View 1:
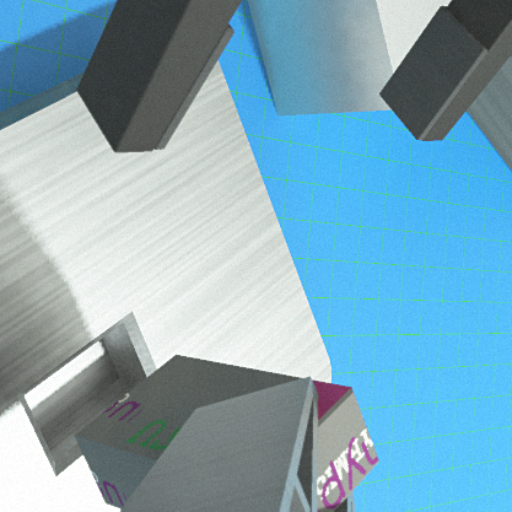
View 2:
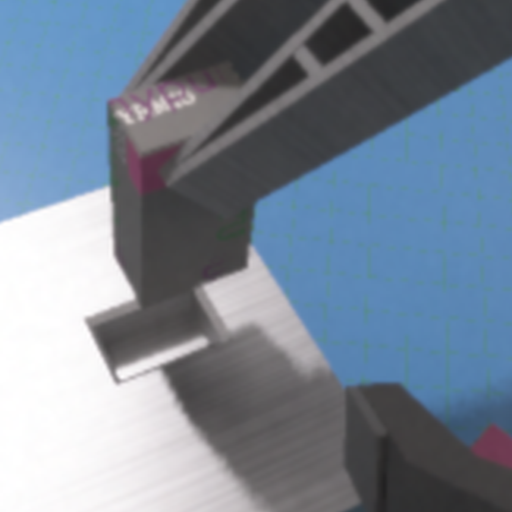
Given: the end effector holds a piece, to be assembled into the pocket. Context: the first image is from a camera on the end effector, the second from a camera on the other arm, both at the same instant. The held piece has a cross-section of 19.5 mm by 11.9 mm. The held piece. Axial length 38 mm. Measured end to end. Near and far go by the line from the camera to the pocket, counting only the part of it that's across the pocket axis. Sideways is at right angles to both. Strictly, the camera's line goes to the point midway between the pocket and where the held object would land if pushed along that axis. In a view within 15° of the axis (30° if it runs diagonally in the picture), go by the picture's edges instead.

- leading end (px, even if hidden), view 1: [140, 425]
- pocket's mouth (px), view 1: [95, 390]
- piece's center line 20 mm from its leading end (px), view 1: [226, 449]
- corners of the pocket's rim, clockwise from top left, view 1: [29, 397], [128, 323], [155, 385], [60, 463]
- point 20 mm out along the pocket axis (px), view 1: [171, 408]
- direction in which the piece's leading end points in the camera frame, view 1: [-0.76, 0.07, 0.64]
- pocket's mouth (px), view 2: [157, 328]
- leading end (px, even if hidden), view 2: [179, 263]
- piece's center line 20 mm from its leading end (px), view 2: [183, 188]
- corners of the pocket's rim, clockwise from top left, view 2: [92, 321], [192, 283], [222, 335], [120, 376]
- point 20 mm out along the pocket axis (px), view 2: [156, 265]
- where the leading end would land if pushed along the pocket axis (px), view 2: [178, 319]
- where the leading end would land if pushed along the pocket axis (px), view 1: [74, 408]
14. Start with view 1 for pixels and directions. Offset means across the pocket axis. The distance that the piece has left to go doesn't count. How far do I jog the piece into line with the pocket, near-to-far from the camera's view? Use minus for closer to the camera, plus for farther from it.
+3 mm
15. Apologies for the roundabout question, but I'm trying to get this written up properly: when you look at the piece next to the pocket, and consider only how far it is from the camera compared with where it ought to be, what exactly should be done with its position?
Move it farther from the camera
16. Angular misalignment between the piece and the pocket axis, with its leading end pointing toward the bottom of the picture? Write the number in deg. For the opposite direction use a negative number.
0
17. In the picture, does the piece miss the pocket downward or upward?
It misses downward in the picture.
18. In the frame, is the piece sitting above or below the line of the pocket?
Below
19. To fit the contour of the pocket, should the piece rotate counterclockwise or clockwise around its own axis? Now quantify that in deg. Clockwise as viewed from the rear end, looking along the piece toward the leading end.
0 deg
